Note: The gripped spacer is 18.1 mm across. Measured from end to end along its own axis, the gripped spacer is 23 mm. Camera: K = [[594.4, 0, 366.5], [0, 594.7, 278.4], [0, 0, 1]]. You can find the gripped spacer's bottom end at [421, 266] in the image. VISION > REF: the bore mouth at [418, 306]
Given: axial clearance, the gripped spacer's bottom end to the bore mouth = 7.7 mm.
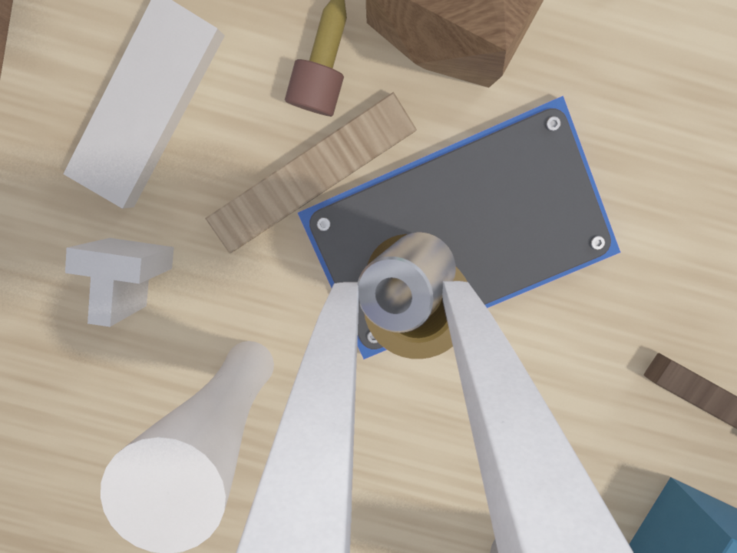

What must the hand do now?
Tilt the gripped spacer's back end 19.8 deg right and 8.5 deg toward the top of the picture, pivoting on its leading end. Move the gripped spacer 0.0123 m toward the bottom of the picture. Then slide it straight in.
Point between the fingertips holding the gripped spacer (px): [400, 288]
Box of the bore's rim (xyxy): [384, 273, 451, 339]
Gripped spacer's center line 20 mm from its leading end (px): [398, 291]
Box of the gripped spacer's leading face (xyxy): [388, 232, 455, 299]
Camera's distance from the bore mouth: 16.4 cm
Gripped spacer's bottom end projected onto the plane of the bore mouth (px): [419, 262]
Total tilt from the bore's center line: 21.7 deg
